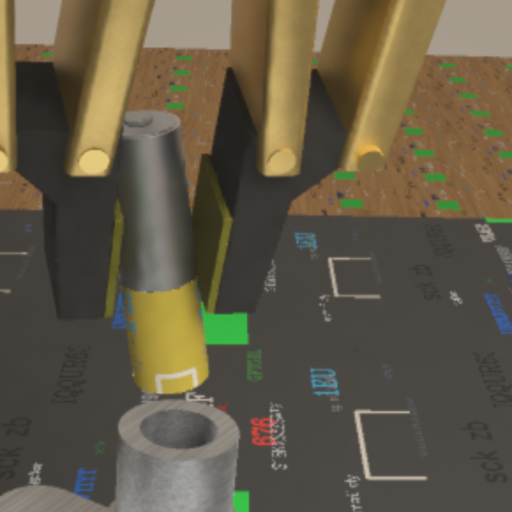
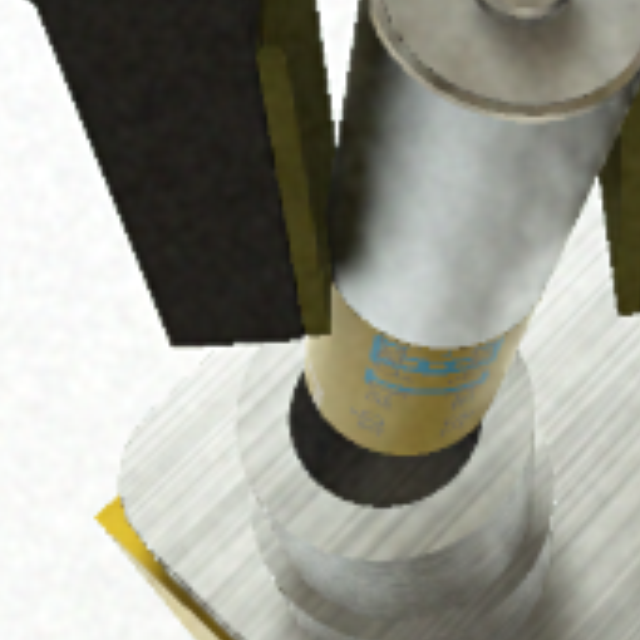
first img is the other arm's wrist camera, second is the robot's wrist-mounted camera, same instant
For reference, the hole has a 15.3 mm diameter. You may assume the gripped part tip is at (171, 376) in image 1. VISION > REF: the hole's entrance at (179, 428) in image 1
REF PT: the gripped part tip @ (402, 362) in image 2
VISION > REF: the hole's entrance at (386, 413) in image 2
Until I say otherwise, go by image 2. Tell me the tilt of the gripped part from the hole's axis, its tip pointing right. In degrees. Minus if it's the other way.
-10
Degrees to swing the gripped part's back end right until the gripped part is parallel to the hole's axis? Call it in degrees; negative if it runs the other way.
-10
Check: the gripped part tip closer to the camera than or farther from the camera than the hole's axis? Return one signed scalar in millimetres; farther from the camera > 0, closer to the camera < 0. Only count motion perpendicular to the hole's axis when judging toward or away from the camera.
-0.5
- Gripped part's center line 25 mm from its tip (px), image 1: (156, 257)
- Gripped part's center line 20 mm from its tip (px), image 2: (437, 249)
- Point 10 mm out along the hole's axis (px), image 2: (376, 369)
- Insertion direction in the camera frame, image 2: [-0.05, 0.42, 0.90]
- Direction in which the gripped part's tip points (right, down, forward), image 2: [-0.21, 0.43, 0.88]
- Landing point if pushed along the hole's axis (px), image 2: (412, 414)
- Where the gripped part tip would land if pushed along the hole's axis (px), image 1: (168, 429)
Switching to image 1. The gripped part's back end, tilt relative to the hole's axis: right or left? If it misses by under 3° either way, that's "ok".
Left
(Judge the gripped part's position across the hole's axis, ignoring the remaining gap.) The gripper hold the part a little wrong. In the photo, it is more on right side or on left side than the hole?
Left side
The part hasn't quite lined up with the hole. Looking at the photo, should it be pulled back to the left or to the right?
It should be pulled back to the right.
